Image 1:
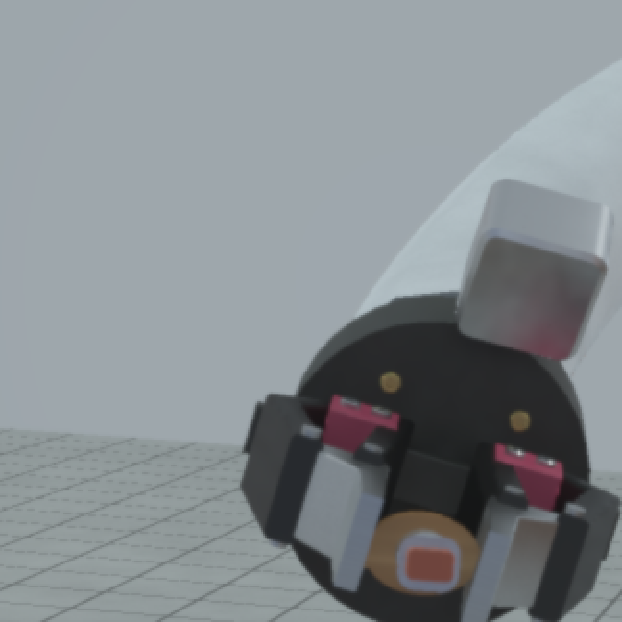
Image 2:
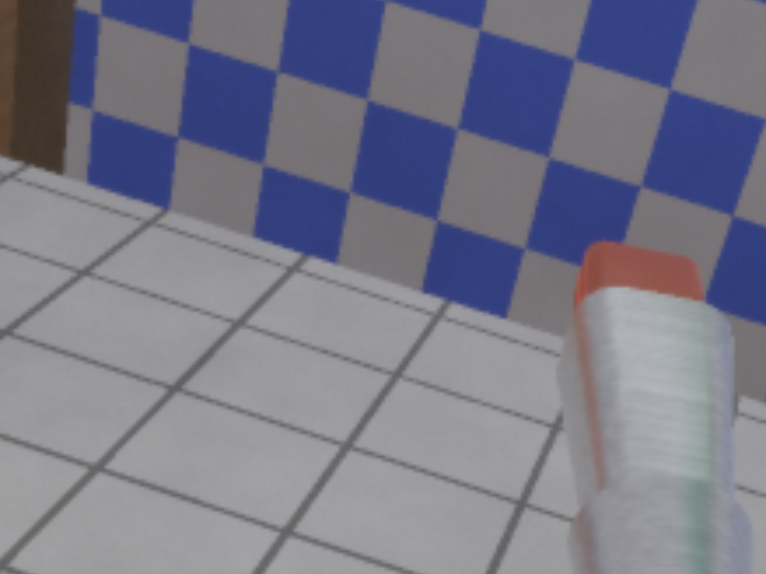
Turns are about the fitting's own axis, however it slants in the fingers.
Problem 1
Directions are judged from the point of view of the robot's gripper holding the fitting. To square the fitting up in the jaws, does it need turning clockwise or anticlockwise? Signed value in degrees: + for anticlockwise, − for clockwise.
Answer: +12

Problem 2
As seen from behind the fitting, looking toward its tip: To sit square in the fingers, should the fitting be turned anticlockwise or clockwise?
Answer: anticlockwise

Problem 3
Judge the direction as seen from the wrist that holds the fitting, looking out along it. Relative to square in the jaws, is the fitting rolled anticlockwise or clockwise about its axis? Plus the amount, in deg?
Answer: clockwise, 12 degrees

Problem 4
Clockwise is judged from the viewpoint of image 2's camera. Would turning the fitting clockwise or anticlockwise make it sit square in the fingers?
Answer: anticlockwise
